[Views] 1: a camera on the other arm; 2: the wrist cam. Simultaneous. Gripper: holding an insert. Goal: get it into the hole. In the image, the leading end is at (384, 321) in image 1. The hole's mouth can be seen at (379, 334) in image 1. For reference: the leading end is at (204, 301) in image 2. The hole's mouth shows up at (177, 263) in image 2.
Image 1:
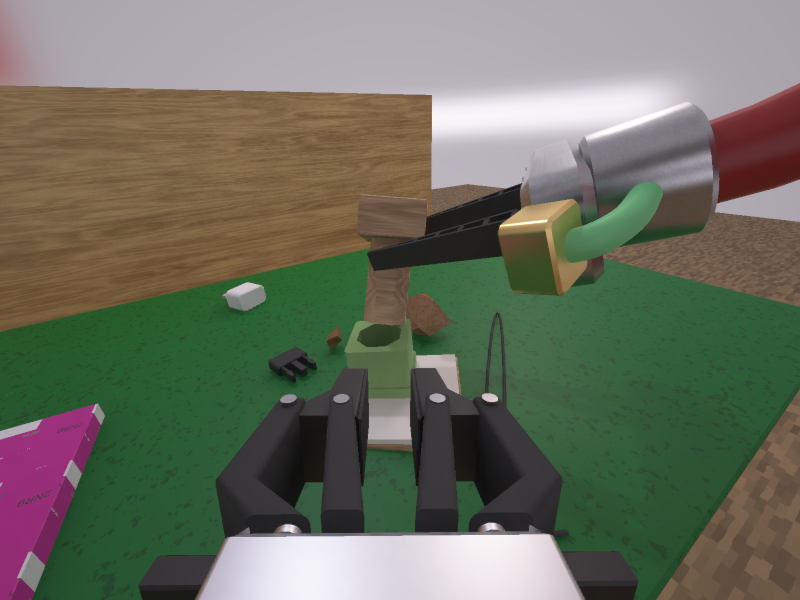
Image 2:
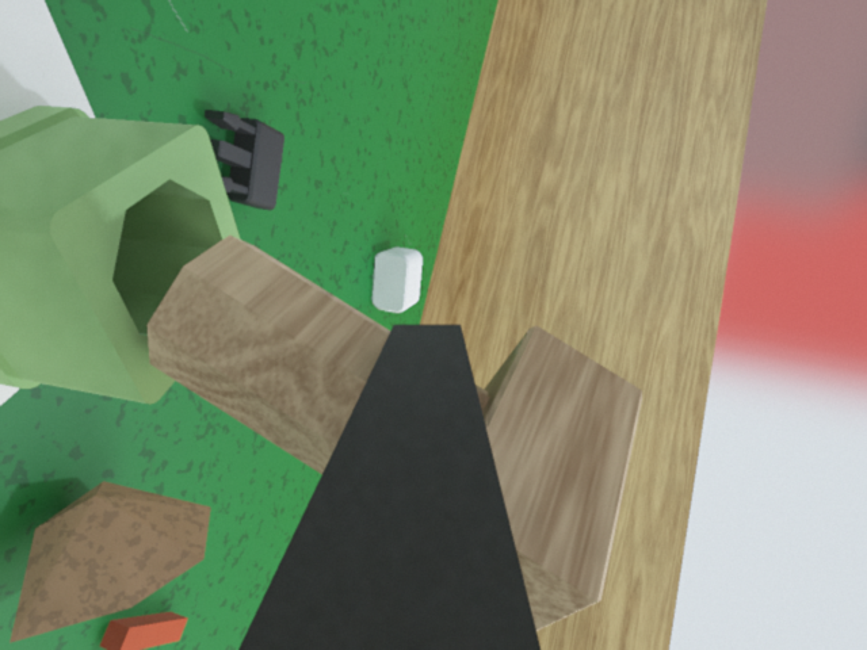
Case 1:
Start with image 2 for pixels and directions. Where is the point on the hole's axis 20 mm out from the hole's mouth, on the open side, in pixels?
(257, 273)
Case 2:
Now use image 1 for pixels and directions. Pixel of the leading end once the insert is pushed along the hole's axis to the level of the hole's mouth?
(386, 330)
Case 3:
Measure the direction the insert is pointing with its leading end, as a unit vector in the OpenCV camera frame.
[-0.10, 0.99, 0.06]
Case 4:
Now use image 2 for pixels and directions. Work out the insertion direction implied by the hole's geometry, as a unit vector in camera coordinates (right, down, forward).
[-0.97, -0.14, 0.20]
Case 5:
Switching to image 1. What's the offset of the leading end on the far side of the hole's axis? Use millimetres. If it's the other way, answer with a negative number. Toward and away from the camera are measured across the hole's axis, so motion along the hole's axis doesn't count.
+4.8
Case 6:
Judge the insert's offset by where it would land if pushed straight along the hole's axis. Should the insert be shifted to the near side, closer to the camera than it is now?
Yes
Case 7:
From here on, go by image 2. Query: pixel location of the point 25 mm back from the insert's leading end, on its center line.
(298, 361)
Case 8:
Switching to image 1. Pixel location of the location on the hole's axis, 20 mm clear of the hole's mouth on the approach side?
(375, 312)
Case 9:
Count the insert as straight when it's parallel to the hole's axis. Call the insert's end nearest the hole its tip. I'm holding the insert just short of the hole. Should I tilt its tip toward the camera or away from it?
Away from the camera.
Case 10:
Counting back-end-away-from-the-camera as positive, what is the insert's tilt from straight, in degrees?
21 degrees
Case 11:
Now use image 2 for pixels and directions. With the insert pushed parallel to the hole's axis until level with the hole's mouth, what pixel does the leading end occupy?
(173, 297)
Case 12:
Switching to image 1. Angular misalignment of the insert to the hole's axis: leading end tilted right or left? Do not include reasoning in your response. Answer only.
Left
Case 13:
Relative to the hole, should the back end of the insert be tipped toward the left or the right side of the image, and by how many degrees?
Toward the left side, 14 degrees
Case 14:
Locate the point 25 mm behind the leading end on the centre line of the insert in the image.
(387, 290)
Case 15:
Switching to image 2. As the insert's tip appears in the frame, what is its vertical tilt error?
Tip tilted up
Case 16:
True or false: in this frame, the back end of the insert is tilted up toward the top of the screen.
False
